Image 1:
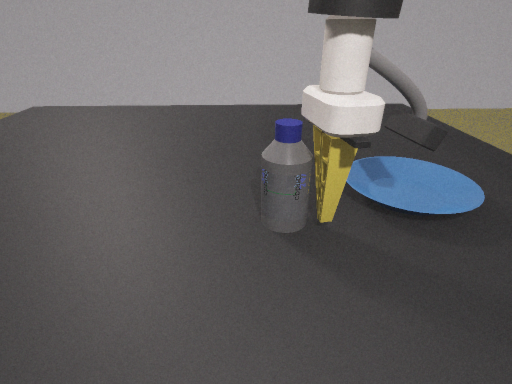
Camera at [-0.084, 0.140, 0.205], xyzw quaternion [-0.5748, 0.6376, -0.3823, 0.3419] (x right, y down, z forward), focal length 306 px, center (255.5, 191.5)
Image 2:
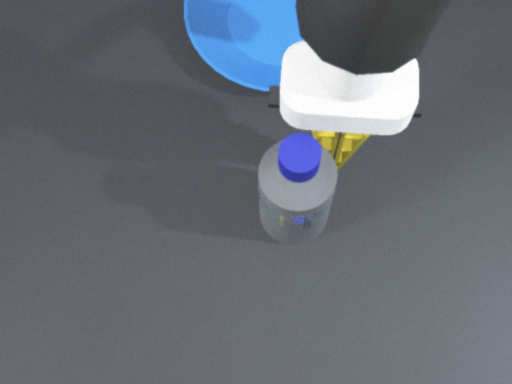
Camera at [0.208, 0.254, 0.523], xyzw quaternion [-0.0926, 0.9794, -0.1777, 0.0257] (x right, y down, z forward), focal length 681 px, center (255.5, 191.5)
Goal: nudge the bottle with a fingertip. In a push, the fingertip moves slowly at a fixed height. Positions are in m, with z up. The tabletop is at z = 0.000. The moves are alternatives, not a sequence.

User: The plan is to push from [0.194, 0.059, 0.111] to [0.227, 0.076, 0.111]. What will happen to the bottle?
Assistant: It starts to tip over.

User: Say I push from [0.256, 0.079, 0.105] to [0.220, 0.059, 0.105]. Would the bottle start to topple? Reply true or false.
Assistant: true
